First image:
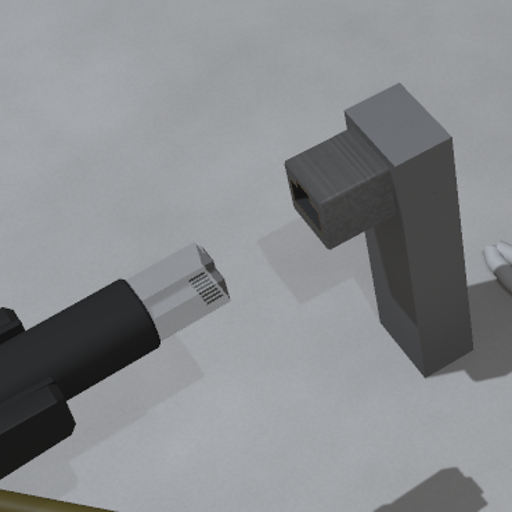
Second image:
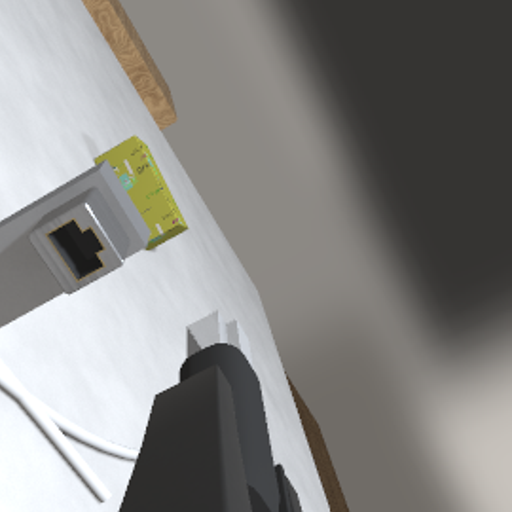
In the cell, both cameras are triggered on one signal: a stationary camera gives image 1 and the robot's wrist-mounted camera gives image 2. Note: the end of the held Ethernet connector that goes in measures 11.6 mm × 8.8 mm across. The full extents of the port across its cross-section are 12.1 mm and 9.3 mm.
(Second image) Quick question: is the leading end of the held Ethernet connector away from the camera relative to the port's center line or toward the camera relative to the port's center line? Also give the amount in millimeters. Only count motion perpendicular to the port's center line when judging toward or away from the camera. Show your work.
The second image: tip at (217, 341), port at (75, 250)
The first image: tip at (212, 271), port at (306, 206)
Let g be the gap along the axis, d the offset away from the second image's camera, and s the offset to the right in the second image
s ≈ 32.3 mm
In the second image it looks 1.9 mm out along the axis: 0.33 g + 0.9 d - 0.27 s = 1.9
In the first image it looks 21.1 mm out along the axis: 0.97 g + 0.01 d - 0.24 s = 21.1
Solving: g = 29.7 mm, d = 0.9 mm
Answer: Away, 0.9 mm
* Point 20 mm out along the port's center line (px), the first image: (223, 249)
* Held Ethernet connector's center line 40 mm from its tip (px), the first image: (16, 382)
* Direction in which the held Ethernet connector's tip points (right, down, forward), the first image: [0.80, -0.45, 0.39]
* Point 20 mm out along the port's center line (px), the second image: (59, 279)
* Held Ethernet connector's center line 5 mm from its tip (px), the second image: (218, 353)
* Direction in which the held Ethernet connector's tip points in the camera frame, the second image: [-0.04, -0.46, 0.89]
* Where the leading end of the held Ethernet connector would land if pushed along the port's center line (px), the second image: (215, 289)
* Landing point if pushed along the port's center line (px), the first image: (348, 200)
